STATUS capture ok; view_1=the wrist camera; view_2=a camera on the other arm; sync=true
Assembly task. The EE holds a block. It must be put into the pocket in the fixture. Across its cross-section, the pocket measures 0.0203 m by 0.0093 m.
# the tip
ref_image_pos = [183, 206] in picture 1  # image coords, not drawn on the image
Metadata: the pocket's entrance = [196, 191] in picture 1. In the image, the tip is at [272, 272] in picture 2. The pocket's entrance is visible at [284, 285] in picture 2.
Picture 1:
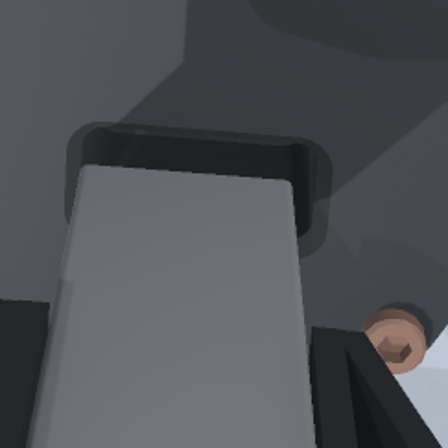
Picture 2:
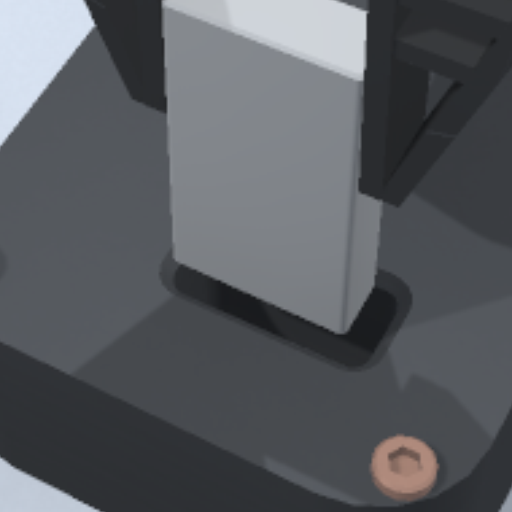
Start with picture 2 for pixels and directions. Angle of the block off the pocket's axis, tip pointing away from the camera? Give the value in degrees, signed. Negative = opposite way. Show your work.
If it were straight, the block would be seen about 35° from end-on
It's seen about 35° from end-on
Its back end leans 35 - 35 = 0°
So: 0

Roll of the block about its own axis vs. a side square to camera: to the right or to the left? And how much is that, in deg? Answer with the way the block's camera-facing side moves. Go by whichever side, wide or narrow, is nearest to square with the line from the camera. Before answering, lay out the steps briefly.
Across its tip, its midline runs from [188, 235] to [360, 310]
Square to the camera, that would run from [176, 269] to [370, 275]
So it's rolled about 26° to the left
So: 26° left

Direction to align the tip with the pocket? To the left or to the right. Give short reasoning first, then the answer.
Tip at [272, 272], pocket at [284, 285]
Gap along the axis ≈ 1.8 mm
Pushed straight in, it lands at [272, 283]
Its miss has a component of 11.6 px to the left
Scale that way ≈ 10.76 px/mm
Offset = 11.6 / 10.76 = 1.1 mm
So: Right
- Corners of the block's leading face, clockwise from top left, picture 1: [80, 161], [292, 178], [286, 249], [77, 232]
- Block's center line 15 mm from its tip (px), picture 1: [177, 320]
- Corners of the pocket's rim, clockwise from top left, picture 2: [212, 209], [405, 291], [362, 366], [165, 278]
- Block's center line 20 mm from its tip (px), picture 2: [275, 136]
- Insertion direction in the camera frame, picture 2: [0.08, 0.66, 0.75]
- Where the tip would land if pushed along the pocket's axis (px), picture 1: [184, 194]
